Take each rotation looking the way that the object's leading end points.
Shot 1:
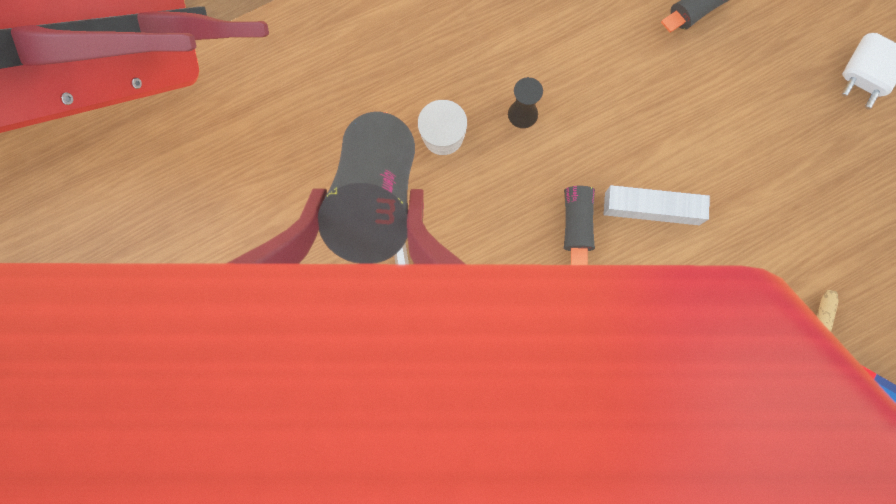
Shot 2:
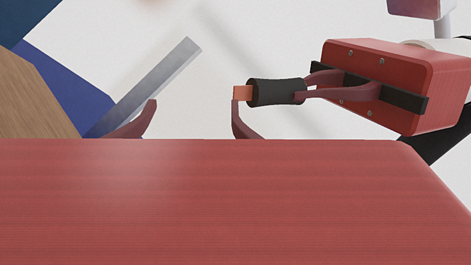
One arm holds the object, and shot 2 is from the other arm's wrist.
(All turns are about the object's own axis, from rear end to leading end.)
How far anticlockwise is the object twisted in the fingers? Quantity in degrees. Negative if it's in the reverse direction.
-6
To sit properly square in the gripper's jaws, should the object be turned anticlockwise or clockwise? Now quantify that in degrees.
Anticlockwise, 6°
